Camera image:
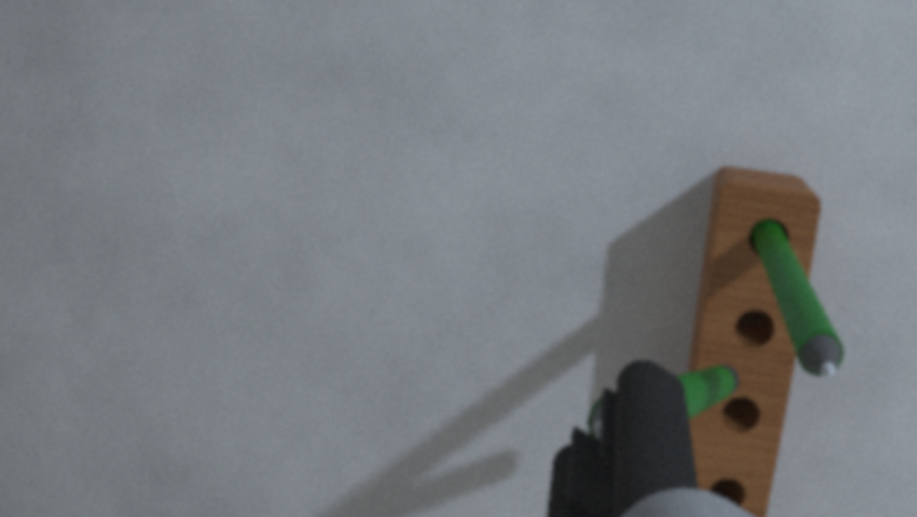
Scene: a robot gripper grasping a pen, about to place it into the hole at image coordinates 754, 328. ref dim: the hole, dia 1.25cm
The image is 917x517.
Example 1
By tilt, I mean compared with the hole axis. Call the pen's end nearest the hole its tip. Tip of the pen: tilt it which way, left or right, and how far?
5° to the left

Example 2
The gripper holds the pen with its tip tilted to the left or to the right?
The tip is tilted to the right.

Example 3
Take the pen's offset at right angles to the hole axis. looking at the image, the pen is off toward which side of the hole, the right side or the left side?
the left side

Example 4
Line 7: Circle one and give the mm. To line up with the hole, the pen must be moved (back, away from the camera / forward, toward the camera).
Forward, toward the camera, 3 mm

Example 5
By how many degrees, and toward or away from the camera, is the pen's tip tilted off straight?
18 degrees, away from the camera.

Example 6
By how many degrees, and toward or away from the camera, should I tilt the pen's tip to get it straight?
18 degrees, toward the camera.
